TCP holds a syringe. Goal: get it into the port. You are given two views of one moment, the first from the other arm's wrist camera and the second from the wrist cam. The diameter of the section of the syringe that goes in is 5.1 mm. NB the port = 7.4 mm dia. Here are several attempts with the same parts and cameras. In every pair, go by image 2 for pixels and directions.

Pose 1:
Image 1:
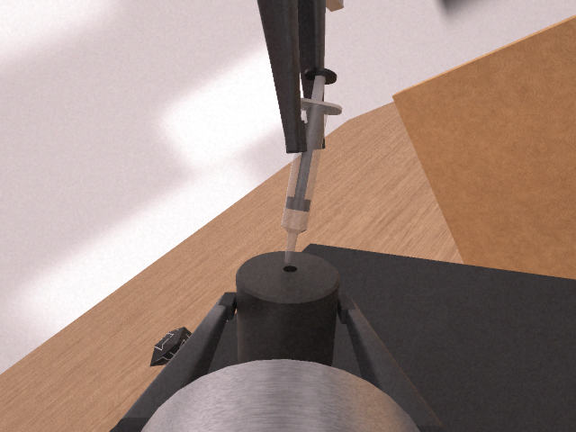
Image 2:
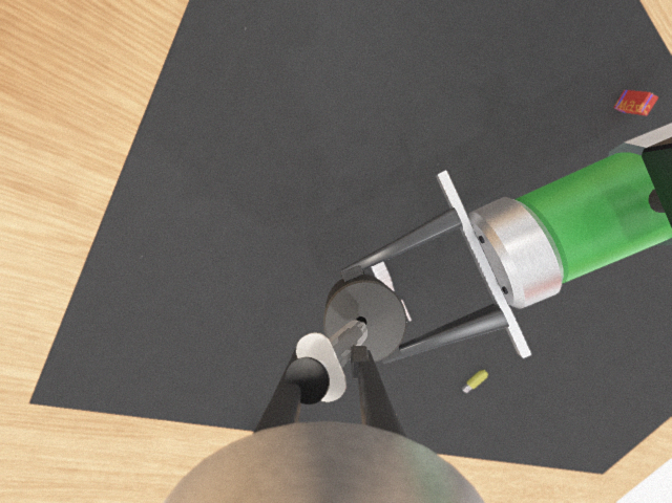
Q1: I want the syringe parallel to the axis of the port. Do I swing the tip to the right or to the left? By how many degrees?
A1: Left, 16 degrees

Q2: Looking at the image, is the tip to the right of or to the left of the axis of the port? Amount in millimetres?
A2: Right, 0.8 mm

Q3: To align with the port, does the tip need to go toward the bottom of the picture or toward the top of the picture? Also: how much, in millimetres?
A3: Up, 1.1 mm

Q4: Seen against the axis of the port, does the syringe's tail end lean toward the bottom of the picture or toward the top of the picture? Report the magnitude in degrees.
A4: Up, 2 degrees
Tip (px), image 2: (362, 325)
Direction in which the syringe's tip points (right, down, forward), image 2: [0.27, 0.01, 0.96]

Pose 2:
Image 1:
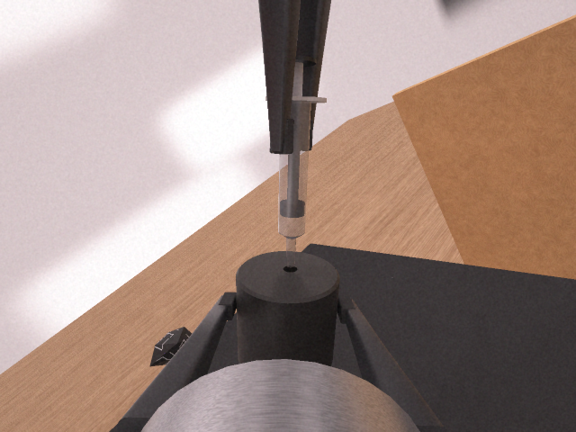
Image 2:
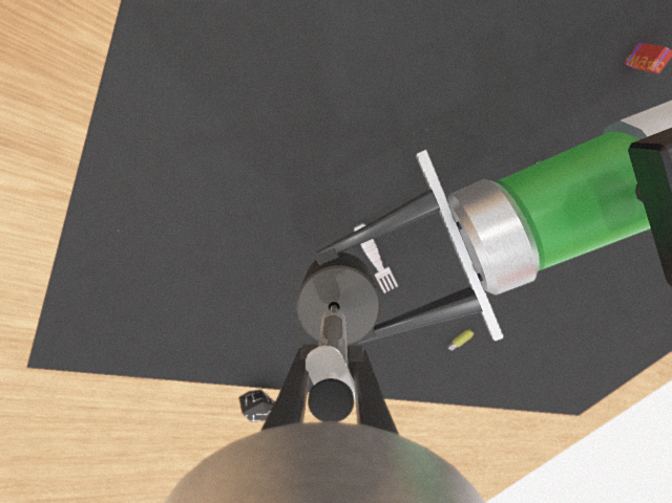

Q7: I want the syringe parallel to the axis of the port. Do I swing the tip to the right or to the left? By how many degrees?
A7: 0 degrees

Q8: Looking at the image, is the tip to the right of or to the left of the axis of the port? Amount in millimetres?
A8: 0.0 mm

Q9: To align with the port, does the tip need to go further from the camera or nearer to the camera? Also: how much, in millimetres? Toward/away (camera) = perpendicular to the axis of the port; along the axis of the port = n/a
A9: 0.0 mm

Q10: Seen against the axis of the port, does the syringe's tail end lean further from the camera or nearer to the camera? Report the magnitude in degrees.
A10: 0 degrees
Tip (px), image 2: (334, 308)
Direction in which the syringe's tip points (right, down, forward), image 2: [0.00, -0.17, 0.99]

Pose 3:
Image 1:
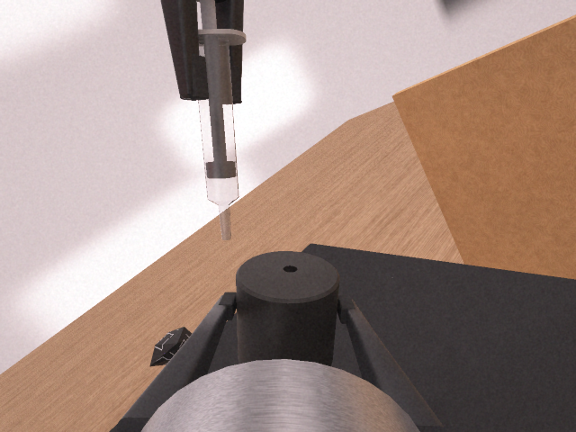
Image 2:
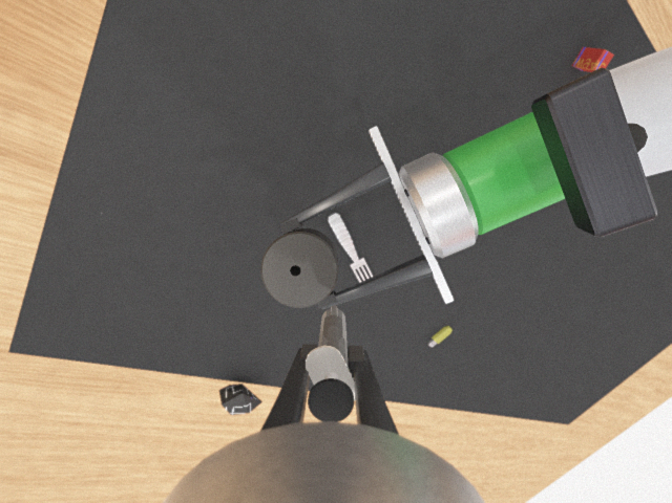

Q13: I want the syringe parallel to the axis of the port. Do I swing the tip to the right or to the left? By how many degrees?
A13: Left, 1 degree

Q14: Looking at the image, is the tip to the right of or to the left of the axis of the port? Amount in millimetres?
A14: Right, 25.9 mm

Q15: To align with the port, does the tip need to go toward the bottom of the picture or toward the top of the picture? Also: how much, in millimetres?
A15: Up, 19.7 mm

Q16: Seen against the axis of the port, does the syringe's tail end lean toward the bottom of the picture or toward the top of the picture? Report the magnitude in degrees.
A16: Down, 3 degrees
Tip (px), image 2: (334, 308)
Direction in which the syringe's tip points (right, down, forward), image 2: [0.00, -0.17, 0.99]
